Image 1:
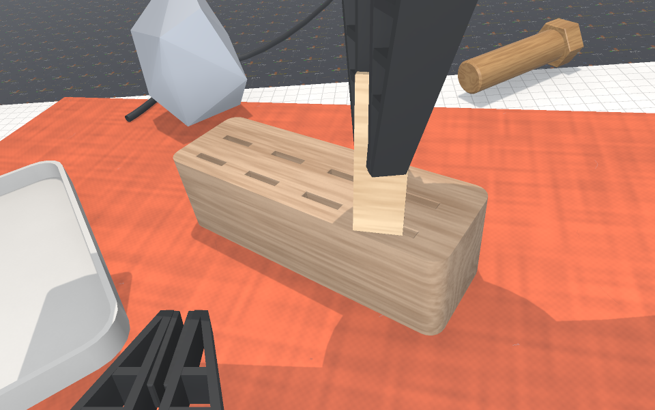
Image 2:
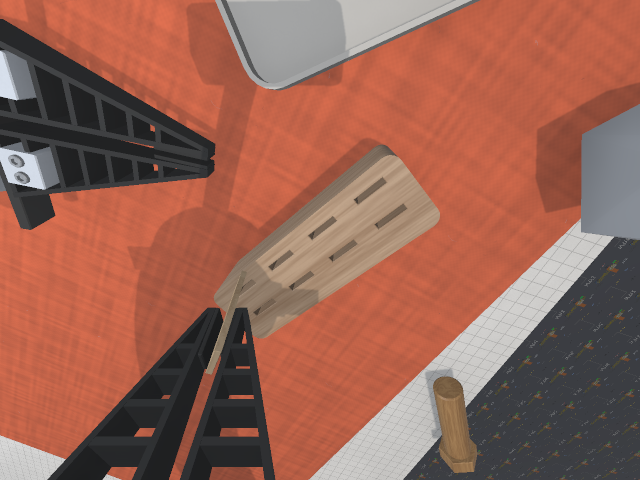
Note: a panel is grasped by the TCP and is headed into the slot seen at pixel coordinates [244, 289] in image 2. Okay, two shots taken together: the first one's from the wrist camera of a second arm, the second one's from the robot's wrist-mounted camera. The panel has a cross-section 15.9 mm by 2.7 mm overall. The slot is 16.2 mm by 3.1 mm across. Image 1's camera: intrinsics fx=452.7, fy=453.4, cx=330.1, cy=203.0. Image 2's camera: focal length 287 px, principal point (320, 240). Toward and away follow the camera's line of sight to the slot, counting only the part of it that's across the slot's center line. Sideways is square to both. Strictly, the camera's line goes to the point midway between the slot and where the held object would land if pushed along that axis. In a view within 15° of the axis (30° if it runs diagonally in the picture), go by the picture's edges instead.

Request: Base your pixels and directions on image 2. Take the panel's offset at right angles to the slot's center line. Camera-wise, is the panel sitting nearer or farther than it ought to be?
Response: nearer

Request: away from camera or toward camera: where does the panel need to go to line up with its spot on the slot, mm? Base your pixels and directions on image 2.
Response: away from camera, 4.1 mm

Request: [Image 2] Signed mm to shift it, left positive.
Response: -4.1 mm

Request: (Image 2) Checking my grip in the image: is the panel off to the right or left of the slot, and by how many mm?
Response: Left, 4.1 mm

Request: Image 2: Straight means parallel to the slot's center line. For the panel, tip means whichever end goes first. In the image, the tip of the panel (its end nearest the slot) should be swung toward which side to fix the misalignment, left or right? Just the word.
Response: right

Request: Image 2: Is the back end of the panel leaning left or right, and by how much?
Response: Right, 9°

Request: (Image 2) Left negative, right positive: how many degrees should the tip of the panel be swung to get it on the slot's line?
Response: 9°

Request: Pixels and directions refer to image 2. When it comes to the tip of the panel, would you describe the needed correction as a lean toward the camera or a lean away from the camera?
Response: Away

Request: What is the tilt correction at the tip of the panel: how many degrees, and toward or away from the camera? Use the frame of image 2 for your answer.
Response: 3° away from the camera

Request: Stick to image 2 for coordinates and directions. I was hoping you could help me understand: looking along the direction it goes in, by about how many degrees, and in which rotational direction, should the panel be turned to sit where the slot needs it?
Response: 24° clockwise

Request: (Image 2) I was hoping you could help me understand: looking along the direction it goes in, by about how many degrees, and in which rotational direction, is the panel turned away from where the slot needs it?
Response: 24° counterclockwise

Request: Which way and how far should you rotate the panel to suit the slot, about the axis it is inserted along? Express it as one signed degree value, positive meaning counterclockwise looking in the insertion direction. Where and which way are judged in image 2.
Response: -24°

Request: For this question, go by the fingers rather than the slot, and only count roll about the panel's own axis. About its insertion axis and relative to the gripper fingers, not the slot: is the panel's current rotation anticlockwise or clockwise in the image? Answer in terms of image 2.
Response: clockwise

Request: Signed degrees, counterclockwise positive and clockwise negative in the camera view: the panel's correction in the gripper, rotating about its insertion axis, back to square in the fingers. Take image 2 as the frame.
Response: 24°

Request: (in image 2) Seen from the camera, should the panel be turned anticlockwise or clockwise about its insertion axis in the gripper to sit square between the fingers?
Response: Anticlockwise
